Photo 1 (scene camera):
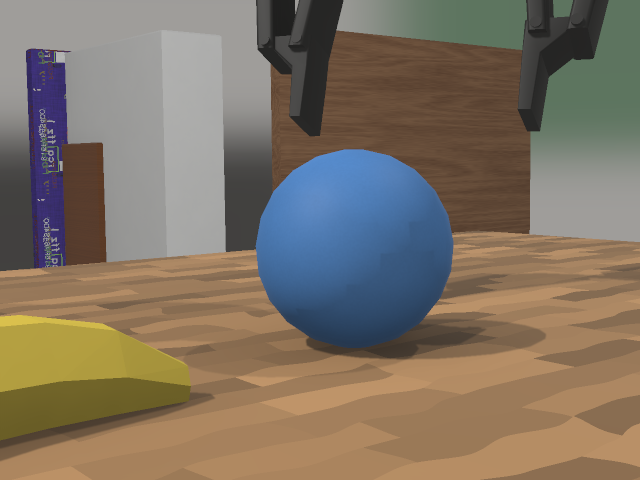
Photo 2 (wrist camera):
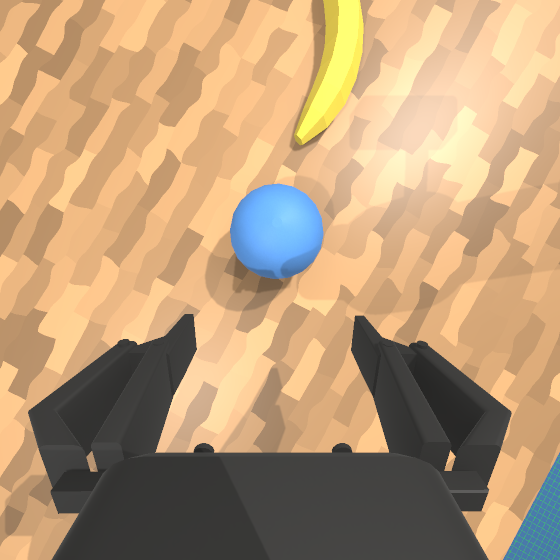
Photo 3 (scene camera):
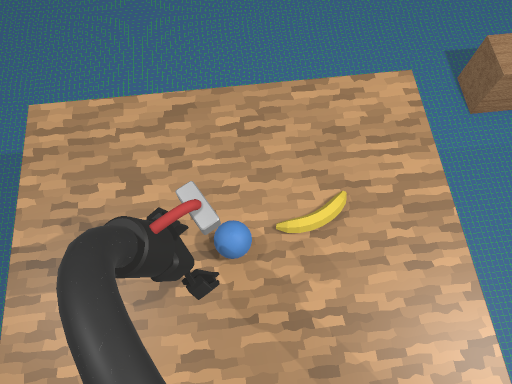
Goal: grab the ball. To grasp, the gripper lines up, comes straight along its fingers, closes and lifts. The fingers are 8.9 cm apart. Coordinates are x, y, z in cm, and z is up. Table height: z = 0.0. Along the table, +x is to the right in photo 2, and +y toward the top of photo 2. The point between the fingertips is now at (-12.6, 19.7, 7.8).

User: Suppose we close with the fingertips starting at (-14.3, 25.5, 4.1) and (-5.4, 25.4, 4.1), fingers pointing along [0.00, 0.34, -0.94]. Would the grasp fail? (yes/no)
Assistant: yes
